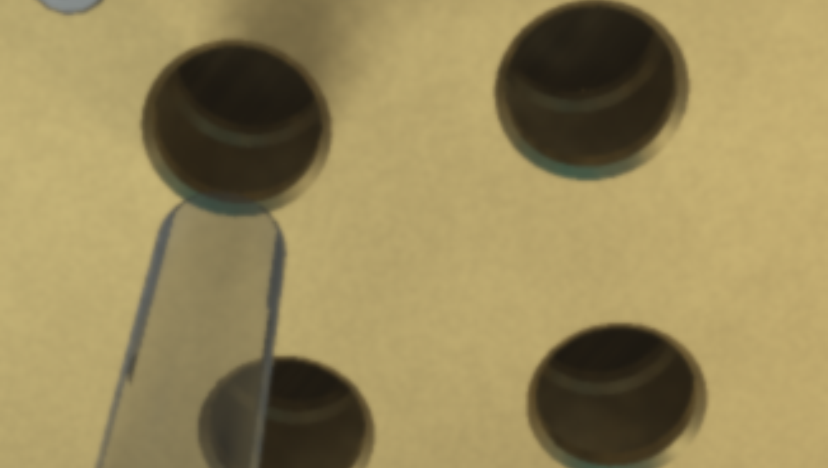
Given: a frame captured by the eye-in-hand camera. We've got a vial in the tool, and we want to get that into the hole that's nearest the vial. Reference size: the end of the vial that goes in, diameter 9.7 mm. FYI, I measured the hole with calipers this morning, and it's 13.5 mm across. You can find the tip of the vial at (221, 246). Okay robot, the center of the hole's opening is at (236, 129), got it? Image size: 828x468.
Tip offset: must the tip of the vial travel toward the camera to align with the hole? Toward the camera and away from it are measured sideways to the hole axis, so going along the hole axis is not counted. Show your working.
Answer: Tip at (221, 246), hole at (236, 129)
Gap along the axis ≈ 13.7 mm
Pushed straight in, it lands at (236, 171)
Its miss has a component of 40.9 px away from the camera
Scale that way ≈ 11.6 px/mm
Offset = 40.9 / 11.6 = 3.5 mm
Answer: Yes
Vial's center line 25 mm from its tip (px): (187, 418)
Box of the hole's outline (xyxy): [151, 49, 321, 207]
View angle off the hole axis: 23°
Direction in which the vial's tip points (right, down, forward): [0.03, -0.44, 0.90]
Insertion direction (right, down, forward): [0.03, -0.44, 0.90]
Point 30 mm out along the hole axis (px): (200, 304)
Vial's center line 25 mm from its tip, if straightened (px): (187, 418)
